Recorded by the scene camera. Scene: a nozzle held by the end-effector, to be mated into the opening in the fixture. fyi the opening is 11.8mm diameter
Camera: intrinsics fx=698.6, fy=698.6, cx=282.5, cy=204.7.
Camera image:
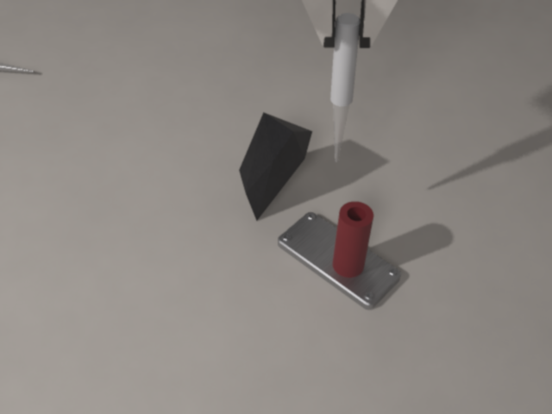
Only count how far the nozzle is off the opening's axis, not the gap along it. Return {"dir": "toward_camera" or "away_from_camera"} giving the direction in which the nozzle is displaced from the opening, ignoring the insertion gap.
{"dir": "away_from_camera"}
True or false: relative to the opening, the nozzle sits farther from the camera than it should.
True
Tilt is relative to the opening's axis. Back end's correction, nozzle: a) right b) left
a
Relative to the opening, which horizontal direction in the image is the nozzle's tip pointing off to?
Right
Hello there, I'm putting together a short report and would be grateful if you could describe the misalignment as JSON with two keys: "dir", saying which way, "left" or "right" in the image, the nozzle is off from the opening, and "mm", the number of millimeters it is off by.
{"dir": "left", "mm": 17.0}
